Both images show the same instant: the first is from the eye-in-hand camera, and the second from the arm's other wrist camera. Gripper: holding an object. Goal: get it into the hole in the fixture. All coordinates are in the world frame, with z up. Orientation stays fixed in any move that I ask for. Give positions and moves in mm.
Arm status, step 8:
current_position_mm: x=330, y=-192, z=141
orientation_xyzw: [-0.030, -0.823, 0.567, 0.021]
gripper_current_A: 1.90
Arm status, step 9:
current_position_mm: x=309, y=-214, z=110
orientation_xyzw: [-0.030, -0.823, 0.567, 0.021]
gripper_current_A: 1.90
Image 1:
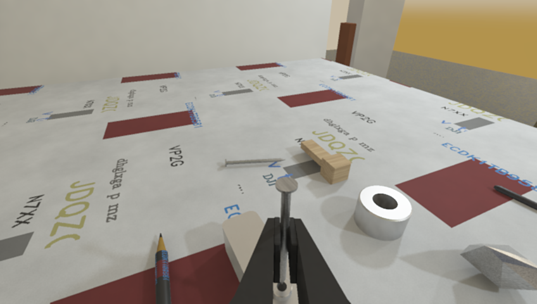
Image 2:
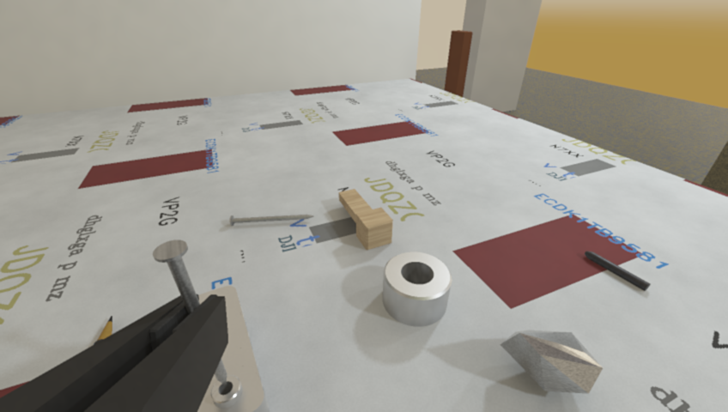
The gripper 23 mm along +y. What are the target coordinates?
x=309, y=-191, z=110
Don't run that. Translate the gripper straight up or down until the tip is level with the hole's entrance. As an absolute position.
x=309, y=-214, z=108
